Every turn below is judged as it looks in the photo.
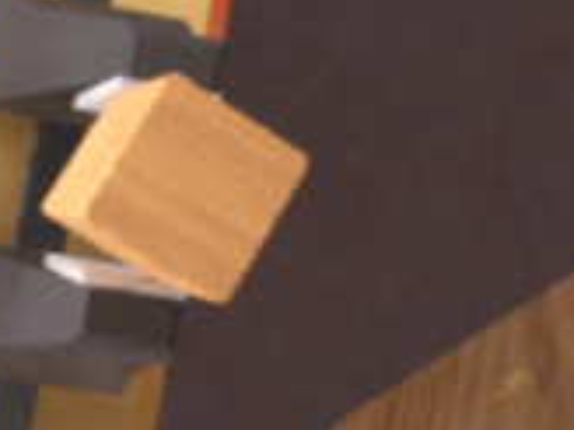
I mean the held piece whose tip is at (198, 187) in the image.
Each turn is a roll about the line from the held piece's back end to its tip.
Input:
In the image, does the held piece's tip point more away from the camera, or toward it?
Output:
Toward

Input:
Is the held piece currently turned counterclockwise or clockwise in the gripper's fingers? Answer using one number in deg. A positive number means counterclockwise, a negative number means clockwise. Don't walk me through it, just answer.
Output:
-22
